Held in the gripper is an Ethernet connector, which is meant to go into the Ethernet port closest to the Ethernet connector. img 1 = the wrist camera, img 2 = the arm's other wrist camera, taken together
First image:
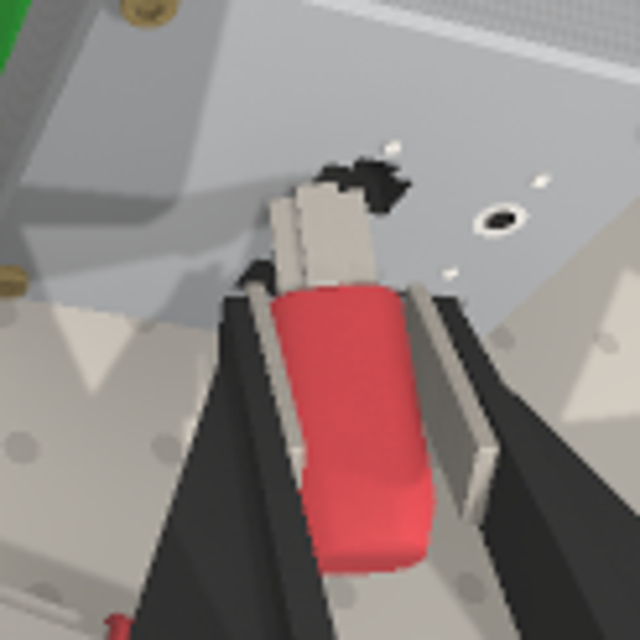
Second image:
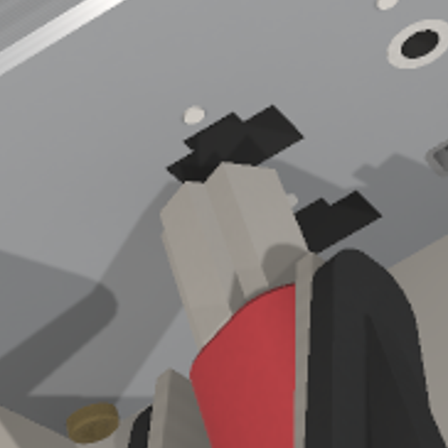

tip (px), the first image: (315, 208)
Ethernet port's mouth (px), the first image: (356, 190)
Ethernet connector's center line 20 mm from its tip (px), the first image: (334, 345)
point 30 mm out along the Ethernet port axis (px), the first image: (393, 396)
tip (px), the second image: (216, 199)
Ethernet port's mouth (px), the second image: (235, 152)
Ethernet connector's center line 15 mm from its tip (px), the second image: (265, 332)
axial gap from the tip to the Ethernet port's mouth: 1.6 mm
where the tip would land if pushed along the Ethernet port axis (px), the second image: (212, 187)
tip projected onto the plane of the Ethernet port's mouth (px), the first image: (314, 198)
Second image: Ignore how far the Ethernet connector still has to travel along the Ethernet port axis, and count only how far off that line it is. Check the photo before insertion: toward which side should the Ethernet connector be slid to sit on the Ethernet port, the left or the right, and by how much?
The right, 3.3 mm
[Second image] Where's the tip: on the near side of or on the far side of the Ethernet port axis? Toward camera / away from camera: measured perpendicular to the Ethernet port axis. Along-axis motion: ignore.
far side
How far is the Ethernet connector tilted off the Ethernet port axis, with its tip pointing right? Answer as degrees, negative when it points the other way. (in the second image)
-1
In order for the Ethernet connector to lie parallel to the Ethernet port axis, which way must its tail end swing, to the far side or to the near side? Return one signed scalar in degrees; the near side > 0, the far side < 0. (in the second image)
2
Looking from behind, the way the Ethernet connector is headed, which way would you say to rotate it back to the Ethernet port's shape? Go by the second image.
Clockwise.
